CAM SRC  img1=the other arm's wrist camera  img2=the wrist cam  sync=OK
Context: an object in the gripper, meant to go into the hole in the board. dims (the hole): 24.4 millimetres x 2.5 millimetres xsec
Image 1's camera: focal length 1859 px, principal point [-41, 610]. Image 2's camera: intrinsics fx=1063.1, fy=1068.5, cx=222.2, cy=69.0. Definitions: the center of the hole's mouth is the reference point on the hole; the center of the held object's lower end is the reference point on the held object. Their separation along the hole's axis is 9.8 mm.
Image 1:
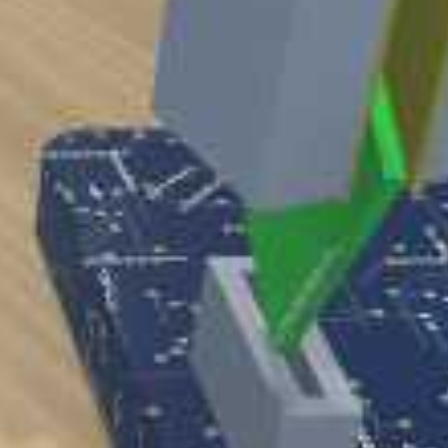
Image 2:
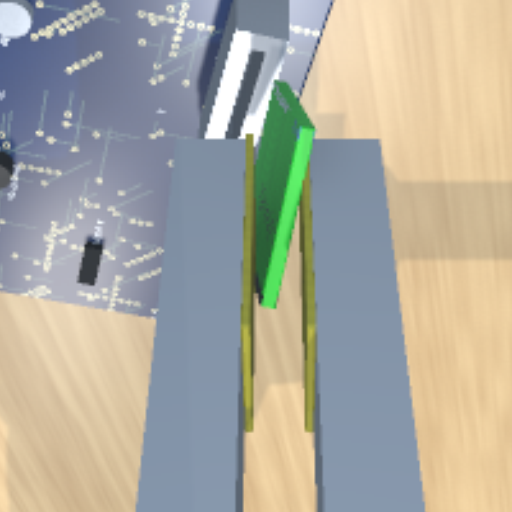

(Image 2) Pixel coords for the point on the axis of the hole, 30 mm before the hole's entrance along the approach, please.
[235, 246]
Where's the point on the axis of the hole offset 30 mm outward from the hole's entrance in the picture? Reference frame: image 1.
[337, 68]
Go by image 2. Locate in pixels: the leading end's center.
[264, 155]
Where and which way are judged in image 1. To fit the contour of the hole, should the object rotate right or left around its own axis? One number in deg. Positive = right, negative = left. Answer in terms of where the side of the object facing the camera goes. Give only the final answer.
-1
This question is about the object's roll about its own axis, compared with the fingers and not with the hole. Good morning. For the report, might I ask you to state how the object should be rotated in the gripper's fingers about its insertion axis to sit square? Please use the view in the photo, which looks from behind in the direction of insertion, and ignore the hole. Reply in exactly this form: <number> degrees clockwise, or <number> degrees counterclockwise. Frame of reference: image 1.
13 degrees counterclockwise
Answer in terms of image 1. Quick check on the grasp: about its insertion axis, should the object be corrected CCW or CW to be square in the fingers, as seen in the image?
CCW
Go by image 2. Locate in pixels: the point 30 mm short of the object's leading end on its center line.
[285, 214]
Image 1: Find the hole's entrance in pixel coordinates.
[281, 330]
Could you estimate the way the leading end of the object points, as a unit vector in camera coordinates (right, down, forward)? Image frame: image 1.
[-0.15, 0.34, 0.93]
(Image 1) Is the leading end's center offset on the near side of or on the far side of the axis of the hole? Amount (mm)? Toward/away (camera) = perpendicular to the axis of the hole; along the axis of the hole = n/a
Near side, 2 mm
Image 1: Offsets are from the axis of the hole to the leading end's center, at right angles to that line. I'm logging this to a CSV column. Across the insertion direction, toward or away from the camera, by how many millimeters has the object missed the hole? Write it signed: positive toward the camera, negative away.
2
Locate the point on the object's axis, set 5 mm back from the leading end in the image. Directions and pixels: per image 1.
[275, 225]
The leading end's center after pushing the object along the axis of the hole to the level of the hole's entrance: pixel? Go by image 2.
[264, 114]
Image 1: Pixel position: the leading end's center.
[261, 251]
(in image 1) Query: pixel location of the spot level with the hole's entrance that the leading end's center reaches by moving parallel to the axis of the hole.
[245, 332]
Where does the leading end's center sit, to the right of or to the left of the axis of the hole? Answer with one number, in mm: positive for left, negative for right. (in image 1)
4
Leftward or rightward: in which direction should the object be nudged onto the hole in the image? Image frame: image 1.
Rightward
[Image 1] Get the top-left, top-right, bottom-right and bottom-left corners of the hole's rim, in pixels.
[240, 270], [261, 269], [327, 396], [303, 397]
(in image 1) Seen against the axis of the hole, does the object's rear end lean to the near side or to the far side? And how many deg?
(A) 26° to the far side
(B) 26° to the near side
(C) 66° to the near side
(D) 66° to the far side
B
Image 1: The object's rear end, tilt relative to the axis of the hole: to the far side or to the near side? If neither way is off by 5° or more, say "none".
Near side
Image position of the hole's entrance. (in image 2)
[240, 109]
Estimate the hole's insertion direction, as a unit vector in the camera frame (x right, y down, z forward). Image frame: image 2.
[0.04, -0.61, 0.79]
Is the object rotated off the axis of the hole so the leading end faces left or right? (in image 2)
Left
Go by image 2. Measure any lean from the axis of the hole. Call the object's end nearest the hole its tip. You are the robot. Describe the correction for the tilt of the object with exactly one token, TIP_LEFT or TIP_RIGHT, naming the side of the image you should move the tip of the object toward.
TIP_RIGHT
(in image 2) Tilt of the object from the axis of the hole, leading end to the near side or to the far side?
Far side
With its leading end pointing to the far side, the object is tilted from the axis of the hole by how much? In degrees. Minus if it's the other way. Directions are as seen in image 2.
28
